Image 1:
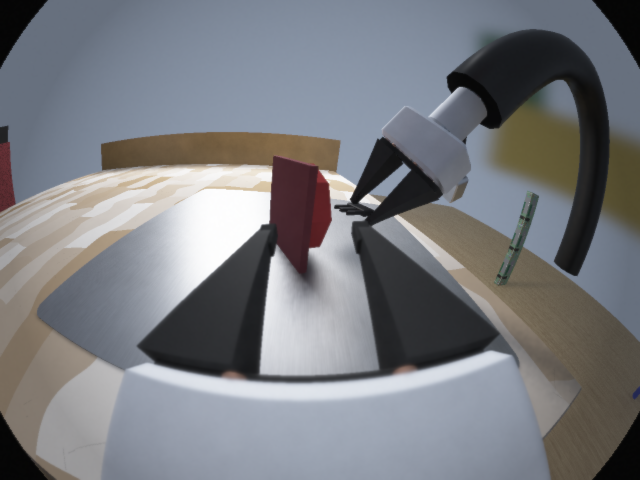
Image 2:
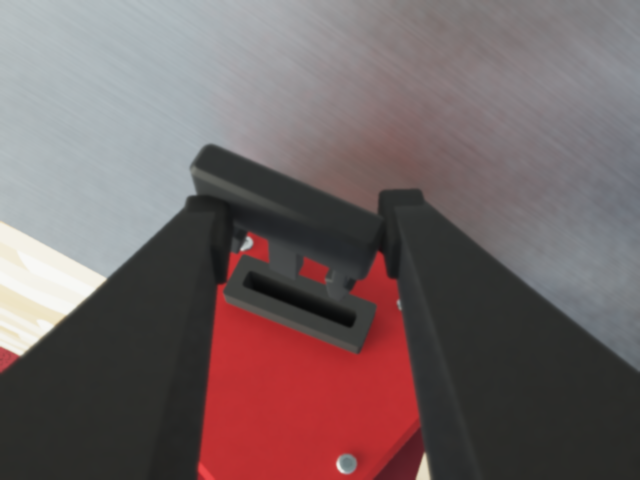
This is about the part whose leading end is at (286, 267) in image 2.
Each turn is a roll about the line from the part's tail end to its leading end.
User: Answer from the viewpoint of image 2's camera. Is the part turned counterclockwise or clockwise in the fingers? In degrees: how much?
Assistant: Clockwise, 27°
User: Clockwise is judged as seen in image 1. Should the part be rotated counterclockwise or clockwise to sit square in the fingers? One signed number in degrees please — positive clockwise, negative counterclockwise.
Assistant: 27
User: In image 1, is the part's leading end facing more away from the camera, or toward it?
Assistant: Toward
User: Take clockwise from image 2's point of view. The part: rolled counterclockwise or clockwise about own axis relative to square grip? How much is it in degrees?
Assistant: Clockwise, 27°
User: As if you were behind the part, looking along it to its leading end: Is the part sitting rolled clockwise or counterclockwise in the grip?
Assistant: Clockwise
